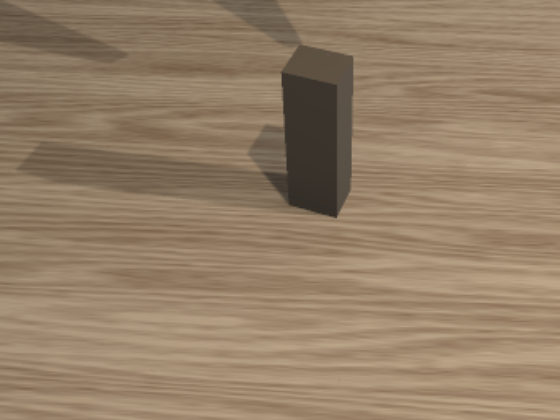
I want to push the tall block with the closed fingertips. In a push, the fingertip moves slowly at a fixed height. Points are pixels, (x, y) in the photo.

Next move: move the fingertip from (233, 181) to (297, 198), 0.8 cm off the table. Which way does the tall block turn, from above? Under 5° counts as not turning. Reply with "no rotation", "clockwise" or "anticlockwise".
anticlockwise
